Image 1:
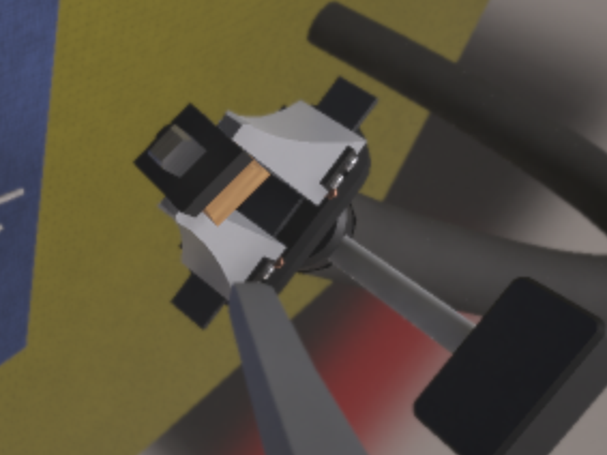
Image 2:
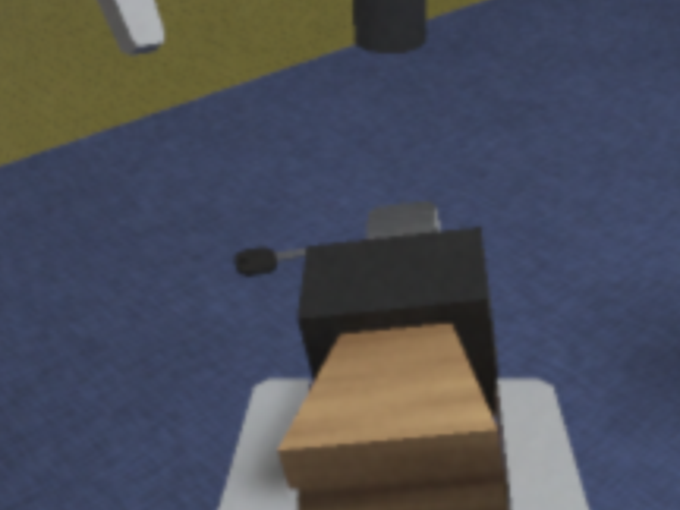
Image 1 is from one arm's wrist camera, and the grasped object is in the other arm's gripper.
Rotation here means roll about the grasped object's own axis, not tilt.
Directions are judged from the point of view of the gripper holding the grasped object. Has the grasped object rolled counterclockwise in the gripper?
yes
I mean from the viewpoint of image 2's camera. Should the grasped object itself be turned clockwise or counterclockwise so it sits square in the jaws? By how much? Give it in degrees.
clockwise, 8°
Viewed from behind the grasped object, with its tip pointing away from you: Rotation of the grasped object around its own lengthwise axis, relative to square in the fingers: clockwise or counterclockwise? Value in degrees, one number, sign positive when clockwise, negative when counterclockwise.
-8
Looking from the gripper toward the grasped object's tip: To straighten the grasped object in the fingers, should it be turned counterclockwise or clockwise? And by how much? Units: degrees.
clockwise, 8°
